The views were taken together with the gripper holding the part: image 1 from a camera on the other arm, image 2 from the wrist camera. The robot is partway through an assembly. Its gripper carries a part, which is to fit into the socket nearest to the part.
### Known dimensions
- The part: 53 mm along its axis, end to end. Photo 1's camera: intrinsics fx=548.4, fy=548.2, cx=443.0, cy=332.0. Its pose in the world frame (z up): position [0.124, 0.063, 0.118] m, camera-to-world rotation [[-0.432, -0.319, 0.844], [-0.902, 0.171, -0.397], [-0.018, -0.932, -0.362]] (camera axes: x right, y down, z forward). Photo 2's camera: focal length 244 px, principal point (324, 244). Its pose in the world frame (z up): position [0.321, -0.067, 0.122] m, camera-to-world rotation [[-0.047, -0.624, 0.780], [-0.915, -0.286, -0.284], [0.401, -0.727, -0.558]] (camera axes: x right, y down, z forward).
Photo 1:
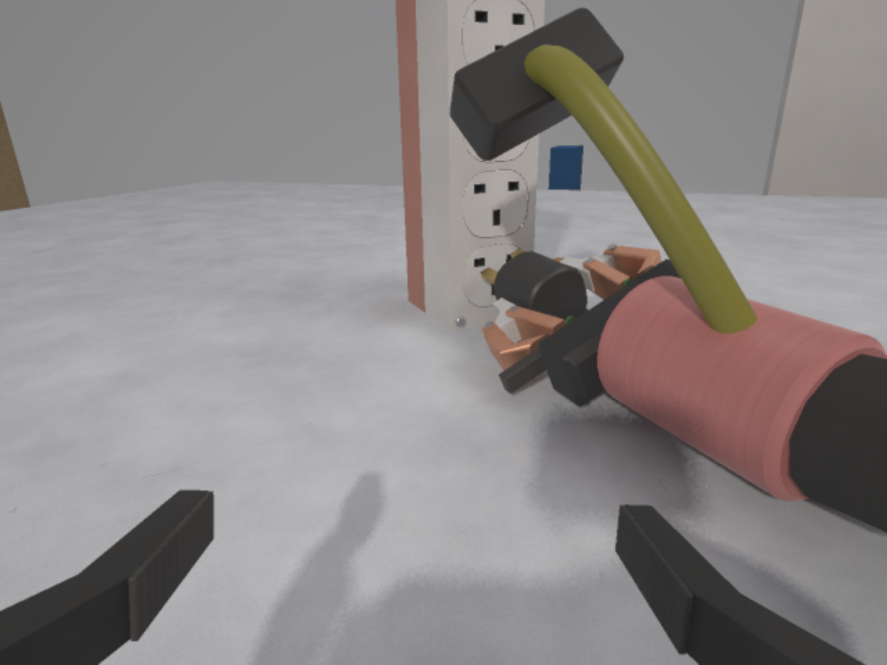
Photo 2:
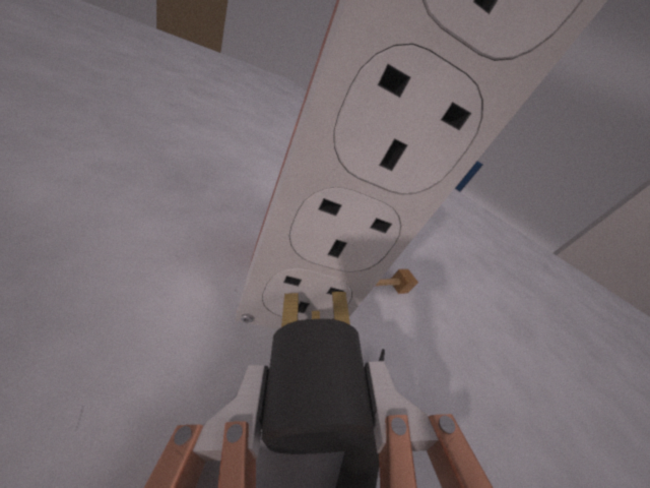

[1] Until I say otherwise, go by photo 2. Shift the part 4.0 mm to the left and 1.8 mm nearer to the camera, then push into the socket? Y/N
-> No. Swing the part's back end 3° nearer to the camera, pivoting on its leading end. Roll it 23° clockwise, as seen from its back end. Then make that move, and guide it straight in.
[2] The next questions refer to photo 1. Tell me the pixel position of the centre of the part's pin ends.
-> (504, 276)
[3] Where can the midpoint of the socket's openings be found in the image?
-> (495, 275)
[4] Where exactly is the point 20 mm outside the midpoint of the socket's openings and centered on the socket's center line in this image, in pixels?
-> (513, 283)
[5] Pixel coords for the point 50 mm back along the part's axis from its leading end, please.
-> (556, 303)
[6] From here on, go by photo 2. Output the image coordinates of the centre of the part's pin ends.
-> (315, 305)
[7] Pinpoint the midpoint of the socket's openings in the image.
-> (307, 298)
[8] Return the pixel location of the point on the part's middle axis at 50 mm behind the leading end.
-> (318, 431)
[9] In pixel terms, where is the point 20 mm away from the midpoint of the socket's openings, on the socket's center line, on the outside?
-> (306, 335)
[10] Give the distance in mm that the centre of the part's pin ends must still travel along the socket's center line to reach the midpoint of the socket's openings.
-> 3.1 mm
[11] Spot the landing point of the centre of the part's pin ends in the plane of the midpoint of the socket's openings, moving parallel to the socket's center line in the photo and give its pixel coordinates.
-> (315, 300)
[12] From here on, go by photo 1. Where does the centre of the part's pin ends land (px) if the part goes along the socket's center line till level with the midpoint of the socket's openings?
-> (501, 275)
